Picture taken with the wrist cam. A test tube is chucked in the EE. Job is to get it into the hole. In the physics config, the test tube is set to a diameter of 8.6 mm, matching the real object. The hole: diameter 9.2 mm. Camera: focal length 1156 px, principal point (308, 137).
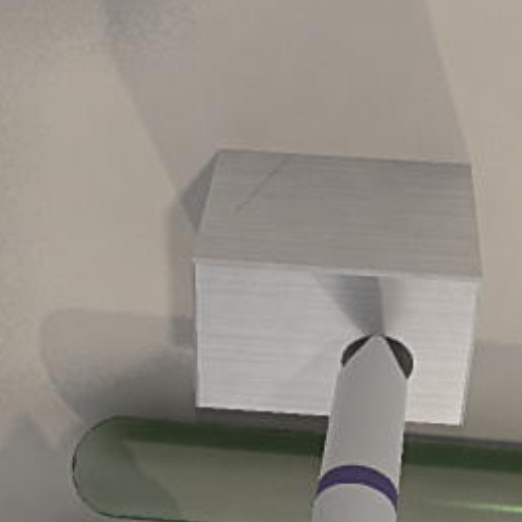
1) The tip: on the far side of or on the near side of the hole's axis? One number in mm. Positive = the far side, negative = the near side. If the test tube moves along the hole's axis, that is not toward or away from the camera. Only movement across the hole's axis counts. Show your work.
Tip at (377, 341), hole at (377, 363)
Gap along the axis ≈ 0.2 mm
Pushed straight in, it lands at (377, 340)
Its miss has a component of 22.7 px to the near side
Scale that way ≈ 6.08 px/mm
Offset = 22.7 / 6.08 = 3.7 mm
Final answer: -3.7
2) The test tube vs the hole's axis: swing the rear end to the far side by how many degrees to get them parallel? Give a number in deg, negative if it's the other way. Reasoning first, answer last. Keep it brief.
If it were straight, the test tube would be seen about 40° from end-on
It's seen about 41° from end-on
Its rear end leans 41 - 40 = 1° to the far side, so its tip points to the near side
Final answer: -1
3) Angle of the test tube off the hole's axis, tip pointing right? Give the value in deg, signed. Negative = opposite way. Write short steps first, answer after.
Tip at (377, 341)
20 mm back along its center line: (361, 461)
If it were straight, that would be at (374, 460)
The difference has a component of 13.3 px left
At about 9.04 px/mm, that's 13.3 / 9.04 = 1.5 mm
Its rear end leans asin(1.5 / 20) = 4° that way, so its tip points right
Final answer: 4
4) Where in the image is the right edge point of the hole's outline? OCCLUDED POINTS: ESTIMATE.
(413, 364)
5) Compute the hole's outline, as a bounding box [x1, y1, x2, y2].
[341, 335, 413, 390]
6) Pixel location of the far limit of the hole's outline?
(376, 390)
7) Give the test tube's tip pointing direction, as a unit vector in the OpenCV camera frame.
[0.14, -0.52, 0.85]
